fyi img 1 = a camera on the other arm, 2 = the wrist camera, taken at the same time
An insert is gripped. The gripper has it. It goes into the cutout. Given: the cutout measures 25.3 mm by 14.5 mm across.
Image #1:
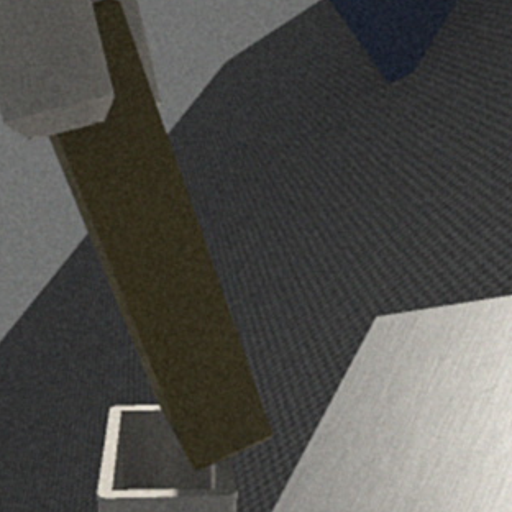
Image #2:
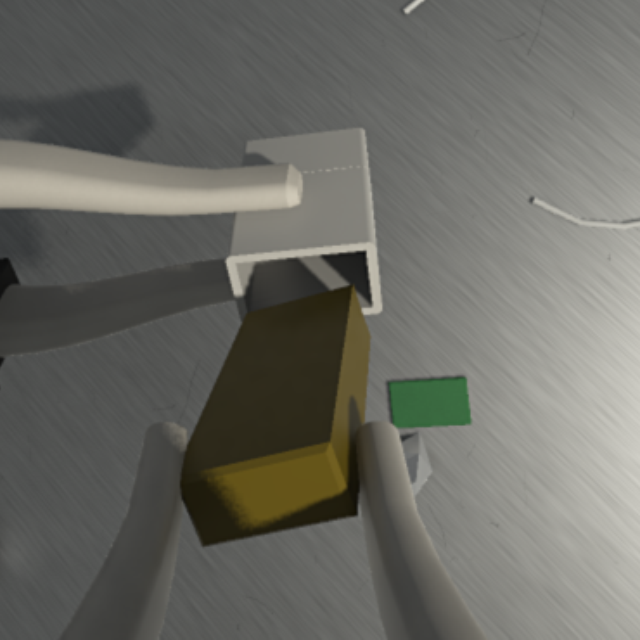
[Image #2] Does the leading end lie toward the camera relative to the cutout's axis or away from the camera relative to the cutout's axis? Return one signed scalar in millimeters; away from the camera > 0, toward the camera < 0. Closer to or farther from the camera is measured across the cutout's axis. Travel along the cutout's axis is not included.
+6.7
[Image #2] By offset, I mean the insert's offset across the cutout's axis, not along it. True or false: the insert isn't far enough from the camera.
False
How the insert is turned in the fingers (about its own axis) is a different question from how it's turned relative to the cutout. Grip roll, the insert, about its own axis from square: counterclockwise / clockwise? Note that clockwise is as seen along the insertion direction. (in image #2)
counterclockwise
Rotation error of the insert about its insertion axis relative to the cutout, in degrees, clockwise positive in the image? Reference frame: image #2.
-12
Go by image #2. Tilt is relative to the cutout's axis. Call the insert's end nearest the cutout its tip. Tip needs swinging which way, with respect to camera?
Toward the camera.
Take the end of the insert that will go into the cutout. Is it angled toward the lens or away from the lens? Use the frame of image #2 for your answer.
Away from the lens
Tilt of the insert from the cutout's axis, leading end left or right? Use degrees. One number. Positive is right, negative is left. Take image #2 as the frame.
+6
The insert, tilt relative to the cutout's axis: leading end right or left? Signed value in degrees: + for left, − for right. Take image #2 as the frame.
-6
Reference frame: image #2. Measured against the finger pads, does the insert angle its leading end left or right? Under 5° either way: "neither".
right
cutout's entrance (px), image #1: (166, 445)
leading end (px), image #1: (212, 424)
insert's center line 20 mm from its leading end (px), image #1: (165, 300)
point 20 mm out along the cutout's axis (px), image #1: (163, 314)
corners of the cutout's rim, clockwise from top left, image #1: (120, 410), (210, 408), (222, 488), (111, 490)
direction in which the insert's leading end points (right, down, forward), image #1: [0.34, 0.87, 0.36]
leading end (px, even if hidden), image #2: (308, 322)
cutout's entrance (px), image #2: (305, 285)
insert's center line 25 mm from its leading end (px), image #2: (292, 383)
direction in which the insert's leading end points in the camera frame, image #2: [0.14, -0.29, 0.95]
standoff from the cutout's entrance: 3.4 mm
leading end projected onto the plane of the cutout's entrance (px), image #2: (308, 311)
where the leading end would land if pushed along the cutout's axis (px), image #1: (212, 445)
